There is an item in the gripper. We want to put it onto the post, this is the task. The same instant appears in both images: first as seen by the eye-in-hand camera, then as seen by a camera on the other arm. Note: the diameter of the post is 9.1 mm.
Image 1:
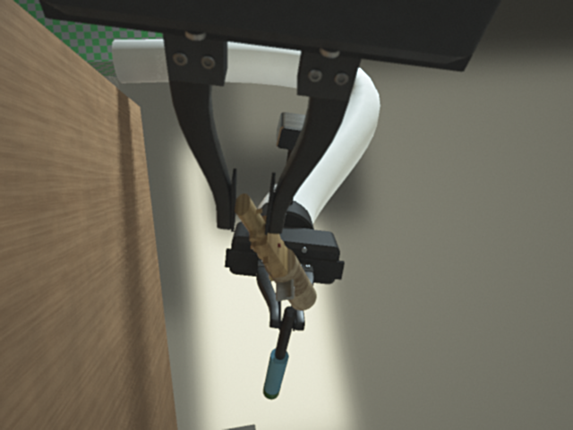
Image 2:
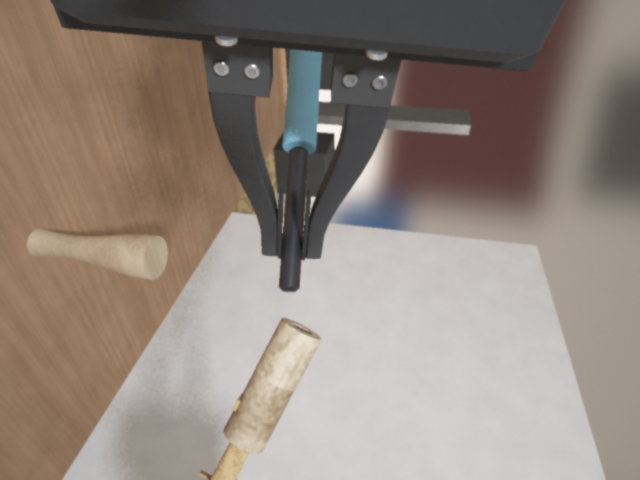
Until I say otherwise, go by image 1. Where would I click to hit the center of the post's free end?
x=290, y=309
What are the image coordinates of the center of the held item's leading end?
x=303, y=297
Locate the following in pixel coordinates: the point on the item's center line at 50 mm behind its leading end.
x=280, y=262
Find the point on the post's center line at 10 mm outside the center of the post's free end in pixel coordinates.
x=292, y=301
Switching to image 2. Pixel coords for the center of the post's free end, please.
x=288, y=291
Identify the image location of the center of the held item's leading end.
x=301, y=328
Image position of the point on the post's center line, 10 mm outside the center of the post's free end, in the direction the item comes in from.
x=287, y=315
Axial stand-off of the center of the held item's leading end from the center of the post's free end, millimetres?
15.0 mm
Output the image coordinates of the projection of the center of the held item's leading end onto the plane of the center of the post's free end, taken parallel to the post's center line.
x=304, y=292
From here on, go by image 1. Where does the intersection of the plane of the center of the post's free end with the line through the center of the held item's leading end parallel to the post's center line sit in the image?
x=299, y=309
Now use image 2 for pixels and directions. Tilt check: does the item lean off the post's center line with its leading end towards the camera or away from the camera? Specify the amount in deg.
towards, 13°
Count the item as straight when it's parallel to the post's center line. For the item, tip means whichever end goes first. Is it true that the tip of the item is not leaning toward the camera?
No
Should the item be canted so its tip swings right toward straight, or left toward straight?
Left
